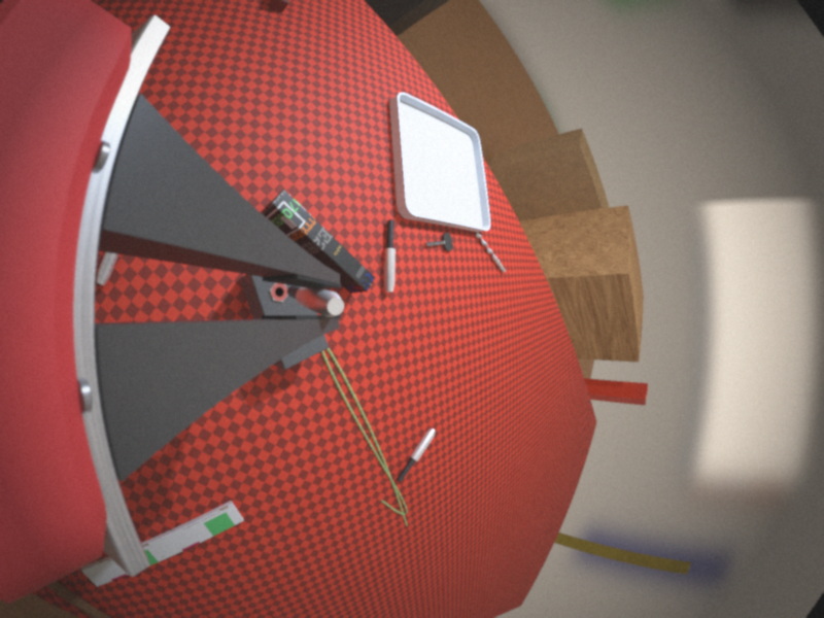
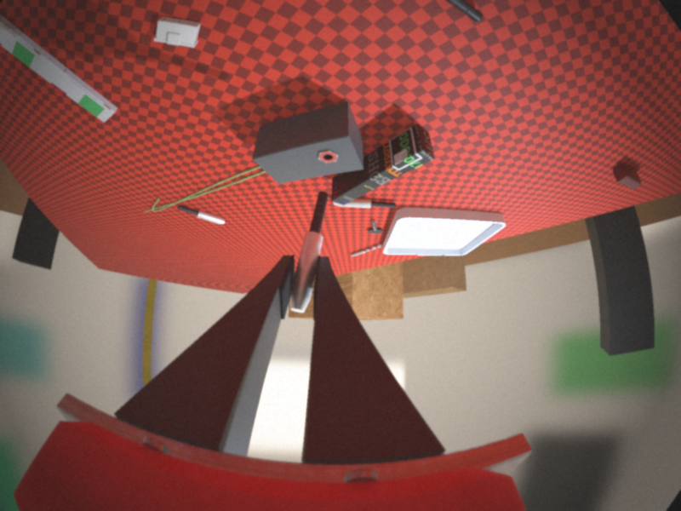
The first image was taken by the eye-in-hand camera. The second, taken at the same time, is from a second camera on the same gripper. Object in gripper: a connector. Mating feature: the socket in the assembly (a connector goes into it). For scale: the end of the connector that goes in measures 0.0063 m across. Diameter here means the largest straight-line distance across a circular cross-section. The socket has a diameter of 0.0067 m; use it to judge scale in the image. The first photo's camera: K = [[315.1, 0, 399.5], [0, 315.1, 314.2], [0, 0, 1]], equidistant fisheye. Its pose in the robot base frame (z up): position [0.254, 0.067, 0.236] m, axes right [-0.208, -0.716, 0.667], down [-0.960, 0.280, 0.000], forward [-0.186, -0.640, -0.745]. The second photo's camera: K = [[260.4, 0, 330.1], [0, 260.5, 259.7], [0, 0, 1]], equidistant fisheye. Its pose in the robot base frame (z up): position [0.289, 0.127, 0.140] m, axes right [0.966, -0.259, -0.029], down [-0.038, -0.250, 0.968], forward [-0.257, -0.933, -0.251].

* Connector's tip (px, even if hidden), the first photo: (291, 291)
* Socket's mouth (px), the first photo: (279, 291)
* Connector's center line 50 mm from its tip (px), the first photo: (318, 300)
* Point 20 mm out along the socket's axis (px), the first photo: (290, 289)
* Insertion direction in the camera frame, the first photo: [-0.67, 0.00, 0.75]
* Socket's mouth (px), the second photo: (328, 157)
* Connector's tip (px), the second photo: (323, 193)
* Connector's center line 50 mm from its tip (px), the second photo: (305, 270)
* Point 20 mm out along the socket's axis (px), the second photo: (327, 182)
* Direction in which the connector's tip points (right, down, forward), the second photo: [0.17, -0.91, 0.39]
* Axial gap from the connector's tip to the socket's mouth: 29.6 mm
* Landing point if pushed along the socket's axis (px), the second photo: (325, 154)
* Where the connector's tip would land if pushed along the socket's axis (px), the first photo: (275, 294)
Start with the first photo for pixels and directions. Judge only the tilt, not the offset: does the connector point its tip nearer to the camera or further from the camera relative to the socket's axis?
Further
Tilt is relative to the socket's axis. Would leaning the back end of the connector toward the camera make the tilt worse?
Yes
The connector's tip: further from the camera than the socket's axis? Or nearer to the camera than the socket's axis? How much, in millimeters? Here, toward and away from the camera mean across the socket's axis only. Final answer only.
Nearer, 3.2 mm
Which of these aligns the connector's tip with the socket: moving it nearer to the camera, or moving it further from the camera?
Further
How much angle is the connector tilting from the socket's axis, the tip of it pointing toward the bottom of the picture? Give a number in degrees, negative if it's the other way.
-6.6
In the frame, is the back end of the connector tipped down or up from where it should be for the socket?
down
